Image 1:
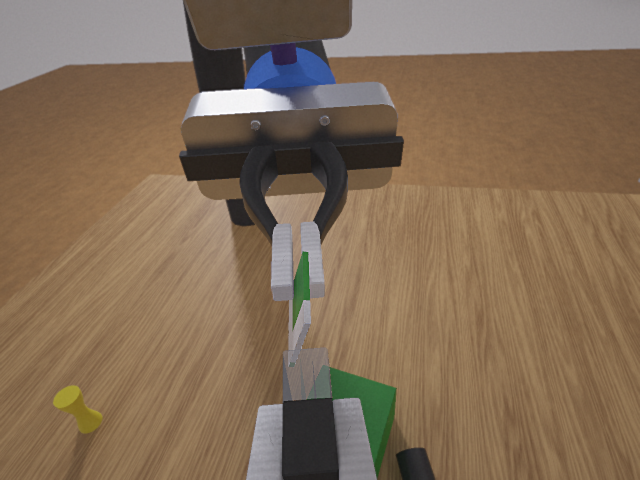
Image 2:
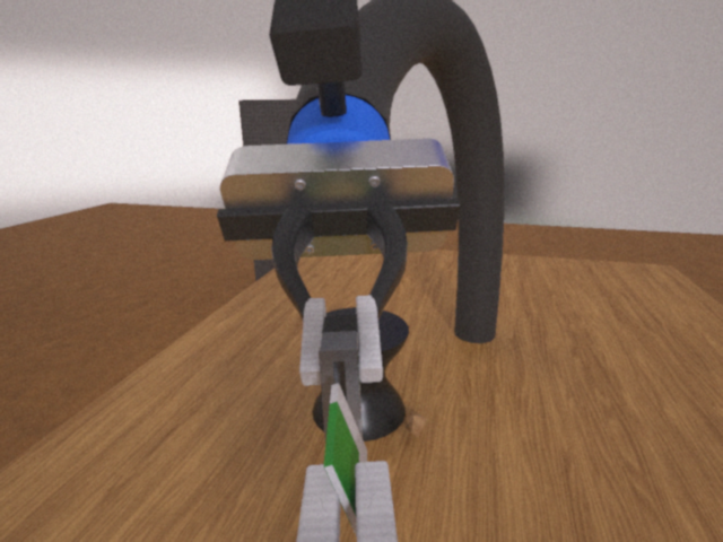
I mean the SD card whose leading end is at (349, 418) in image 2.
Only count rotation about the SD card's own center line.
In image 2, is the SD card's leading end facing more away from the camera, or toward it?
away
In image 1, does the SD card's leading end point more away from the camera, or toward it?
toward
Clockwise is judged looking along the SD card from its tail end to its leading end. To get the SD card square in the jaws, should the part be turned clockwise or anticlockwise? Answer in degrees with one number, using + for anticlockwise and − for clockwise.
-17
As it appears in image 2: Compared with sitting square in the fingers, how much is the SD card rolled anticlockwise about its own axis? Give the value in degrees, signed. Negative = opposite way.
17
